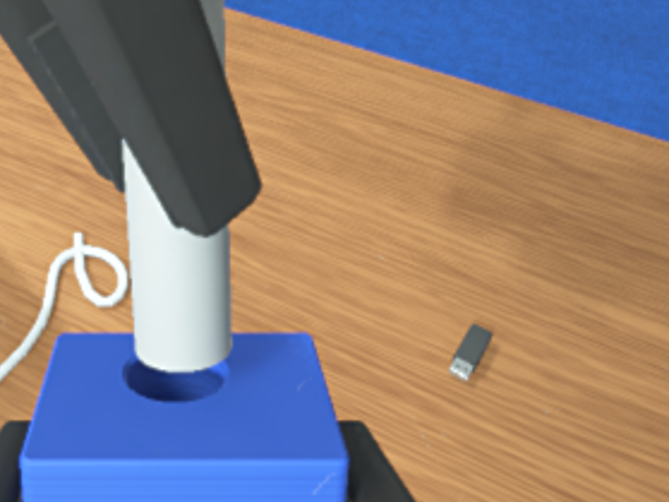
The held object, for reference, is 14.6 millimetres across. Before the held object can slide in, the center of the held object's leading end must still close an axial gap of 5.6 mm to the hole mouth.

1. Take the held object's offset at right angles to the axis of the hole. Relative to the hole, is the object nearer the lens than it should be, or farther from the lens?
Nearer
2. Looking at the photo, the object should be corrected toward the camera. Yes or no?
No
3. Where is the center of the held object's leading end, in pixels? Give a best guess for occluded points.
(183, 345)
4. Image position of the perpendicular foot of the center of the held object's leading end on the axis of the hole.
(175, 339)
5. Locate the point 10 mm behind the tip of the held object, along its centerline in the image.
(181, 285)
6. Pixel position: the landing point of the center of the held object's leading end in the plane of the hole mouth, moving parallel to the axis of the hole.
(183, 378)
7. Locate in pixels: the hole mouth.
(175, 371)
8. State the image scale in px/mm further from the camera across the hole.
3.5
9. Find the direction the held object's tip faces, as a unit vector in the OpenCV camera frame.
[0.04, 0.96, 0.29]
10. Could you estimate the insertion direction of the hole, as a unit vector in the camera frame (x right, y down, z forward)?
[0.00, 0.95, 0.30]
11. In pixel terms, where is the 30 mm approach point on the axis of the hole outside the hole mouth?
(175, 189)
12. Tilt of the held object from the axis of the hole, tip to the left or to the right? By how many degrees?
2° right
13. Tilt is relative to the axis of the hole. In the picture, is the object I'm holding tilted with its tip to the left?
No
